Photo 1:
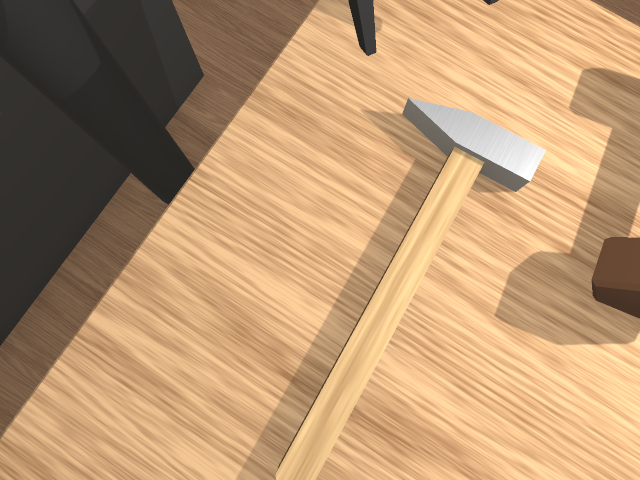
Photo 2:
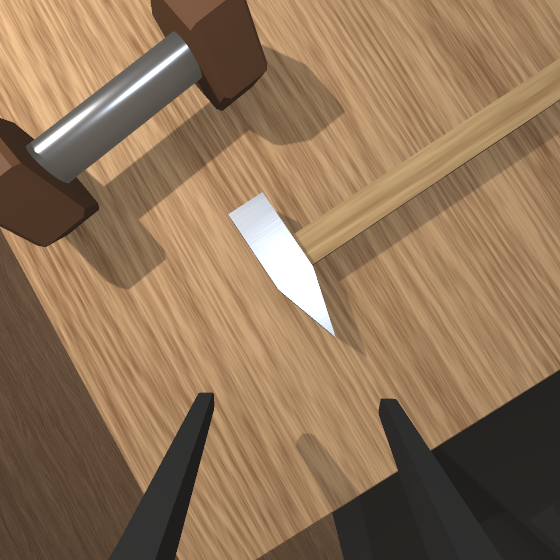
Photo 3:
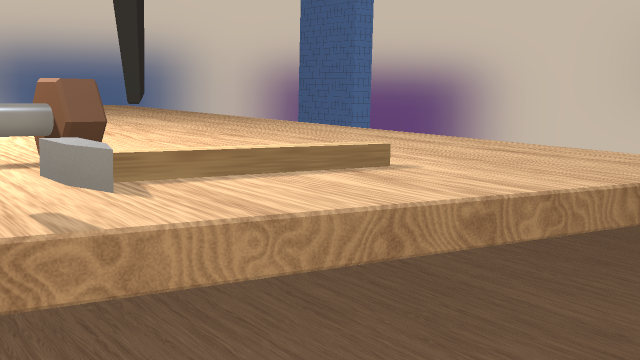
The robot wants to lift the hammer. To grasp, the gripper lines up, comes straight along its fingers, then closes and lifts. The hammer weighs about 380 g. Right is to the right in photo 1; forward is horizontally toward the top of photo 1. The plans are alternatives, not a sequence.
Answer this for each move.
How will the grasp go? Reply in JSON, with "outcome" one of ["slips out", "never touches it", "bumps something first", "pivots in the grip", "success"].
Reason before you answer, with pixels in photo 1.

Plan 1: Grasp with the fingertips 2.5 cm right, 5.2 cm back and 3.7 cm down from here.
Open fingertips: (406, 153) and (509, 107)
Their height above the table: 1.4 cm
Way in: clear.
The fingers overlap it by 1.3 cm from their tips.
Width at the pads: 3.1 cm
Once gripped, the pads press on it about 15° from head-on.
Weight: about 380 g
Center of mass: (466, 167)
The pads can hold that.
Answer: {"outcome": "success"}

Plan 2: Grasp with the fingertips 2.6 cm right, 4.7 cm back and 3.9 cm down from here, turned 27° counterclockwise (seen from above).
Open fingertips: (424, 167) and (491, 82)
Their height above the table: 1.2 cm
Way in: clear.
The fingers overlap it by 1.5 cm from their tips.
Width at the pads: 2.3 cm
Once gripped, the pads press on it about 15° from head-on.
Weight: about 380 g
Center of mass: (466, 167)
The pads can hold that.
Answer: {"outcome": "success"}
